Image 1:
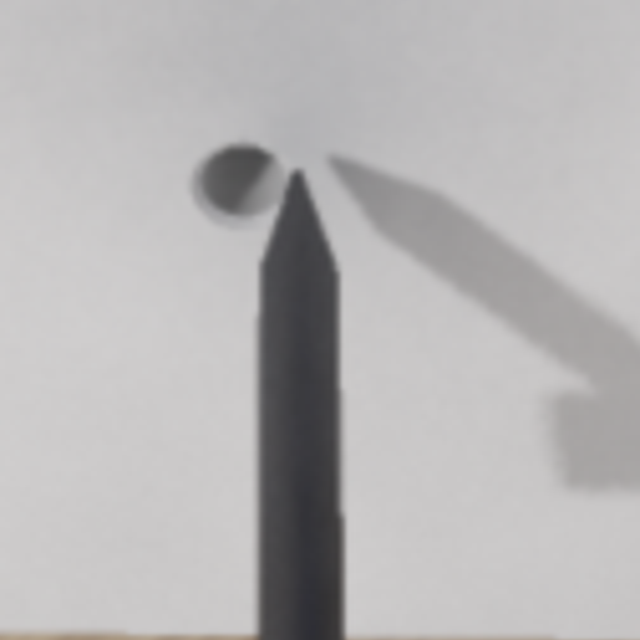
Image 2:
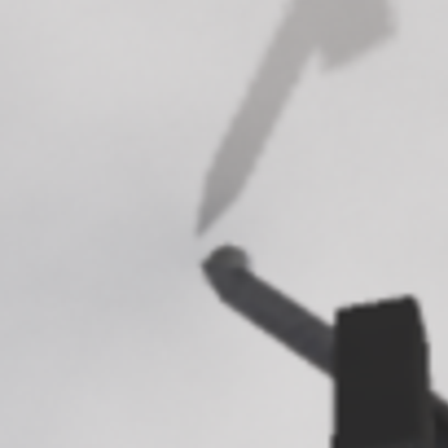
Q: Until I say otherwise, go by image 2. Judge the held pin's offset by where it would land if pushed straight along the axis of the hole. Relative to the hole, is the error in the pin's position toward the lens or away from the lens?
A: Toward the lens
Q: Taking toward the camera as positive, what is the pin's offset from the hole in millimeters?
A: 3.7 mm
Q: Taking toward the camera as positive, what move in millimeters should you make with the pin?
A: -3.7 mm
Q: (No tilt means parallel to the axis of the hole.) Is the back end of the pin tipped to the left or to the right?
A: right
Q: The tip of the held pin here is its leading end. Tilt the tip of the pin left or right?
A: Right
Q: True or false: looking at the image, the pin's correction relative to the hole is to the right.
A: True
